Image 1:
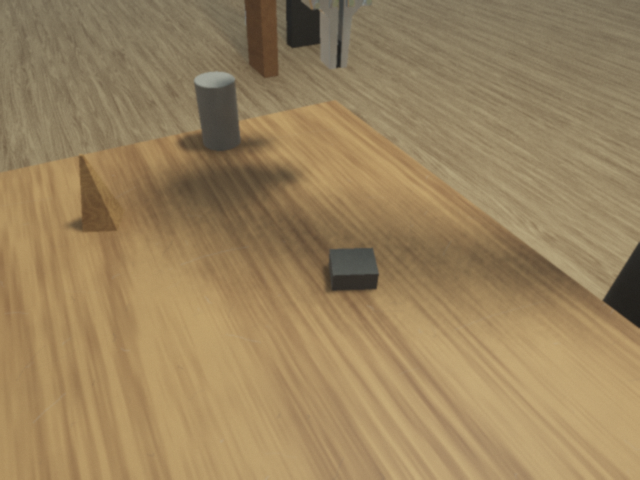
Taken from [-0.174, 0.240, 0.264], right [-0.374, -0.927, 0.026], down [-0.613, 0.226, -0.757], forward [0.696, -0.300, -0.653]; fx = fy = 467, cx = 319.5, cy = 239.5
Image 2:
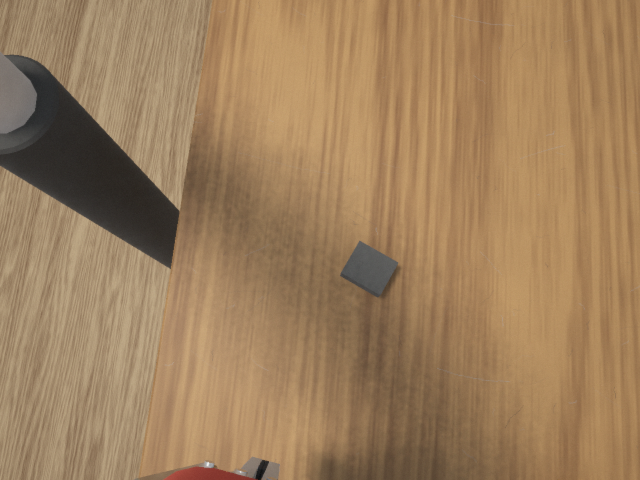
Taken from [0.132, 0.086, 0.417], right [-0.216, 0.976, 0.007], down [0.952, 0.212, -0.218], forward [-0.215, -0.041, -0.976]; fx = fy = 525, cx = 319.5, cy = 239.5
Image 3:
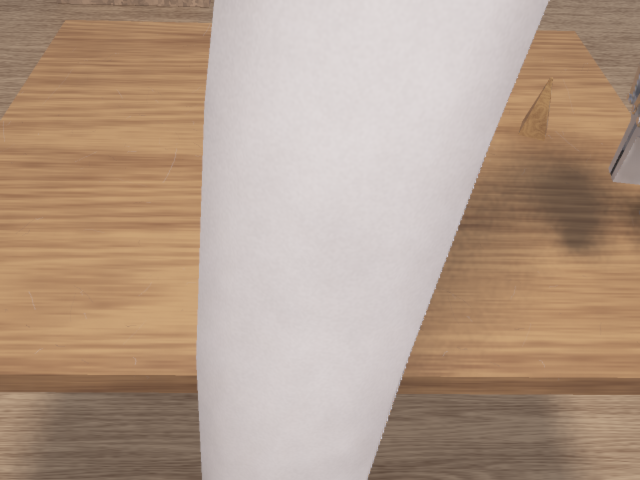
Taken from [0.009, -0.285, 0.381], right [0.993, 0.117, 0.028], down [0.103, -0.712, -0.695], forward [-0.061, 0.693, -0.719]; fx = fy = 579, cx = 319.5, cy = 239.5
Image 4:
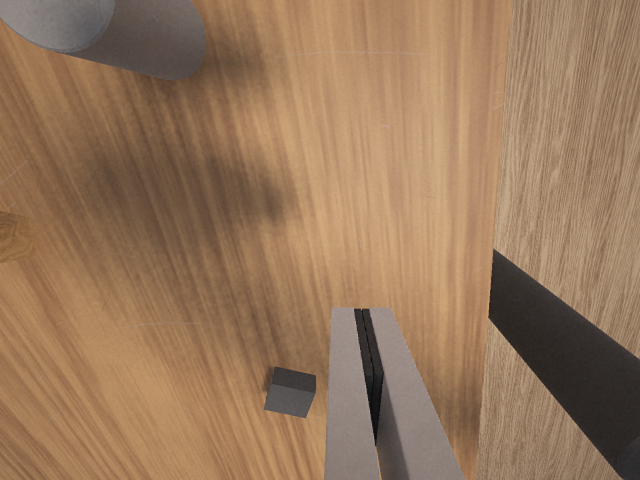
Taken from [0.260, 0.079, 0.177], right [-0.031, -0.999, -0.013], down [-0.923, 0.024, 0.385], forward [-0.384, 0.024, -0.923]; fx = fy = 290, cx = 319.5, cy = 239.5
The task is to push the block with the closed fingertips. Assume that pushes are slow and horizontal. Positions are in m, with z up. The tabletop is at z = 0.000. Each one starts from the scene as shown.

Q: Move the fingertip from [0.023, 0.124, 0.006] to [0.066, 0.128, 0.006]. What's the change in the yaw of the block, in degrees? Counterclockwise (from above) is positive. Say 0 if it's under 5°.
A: -52

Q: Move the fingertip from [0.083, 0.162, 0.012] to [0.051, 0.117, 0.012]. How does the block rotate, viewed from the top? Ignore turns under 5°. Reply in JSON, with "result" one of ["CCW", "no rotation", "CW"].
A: {"result": "CCW"}

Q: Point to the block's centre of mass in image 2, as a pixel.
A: [368, 269]
